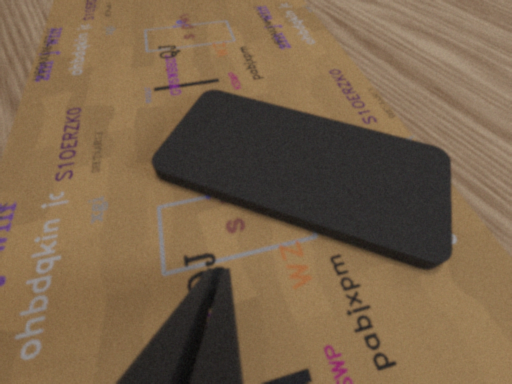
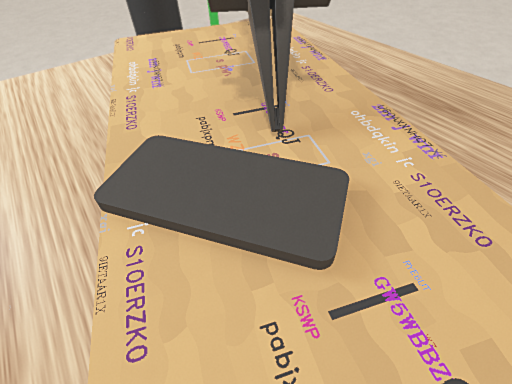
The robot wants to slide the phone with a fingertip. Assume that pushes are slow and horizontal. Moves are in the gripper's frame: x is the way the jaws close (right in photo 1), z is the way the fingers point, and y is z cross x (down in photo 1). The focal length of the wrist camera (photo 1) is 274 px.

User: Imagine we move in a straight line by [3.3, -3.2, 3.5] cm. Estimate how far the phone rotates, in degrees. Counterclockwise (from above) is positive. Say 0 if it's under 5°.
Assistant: 0

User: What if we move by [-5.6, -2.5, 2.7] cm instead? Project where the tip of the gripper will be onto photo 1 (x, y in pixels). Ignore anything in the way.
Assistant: [111, 200]

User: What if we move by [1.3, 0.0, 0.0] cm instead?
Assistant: [250, 275]

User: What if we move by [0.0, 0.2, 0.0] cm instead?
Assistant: [219, 279]
